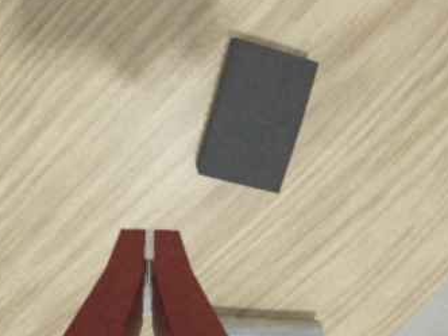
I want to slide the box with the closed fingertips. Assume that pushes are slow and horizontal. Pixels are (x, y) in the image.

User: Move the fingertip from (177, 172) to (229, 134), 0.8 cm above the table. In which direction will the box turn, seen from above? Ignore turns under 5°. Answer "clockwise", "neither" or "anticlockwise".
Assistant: anticlockwise
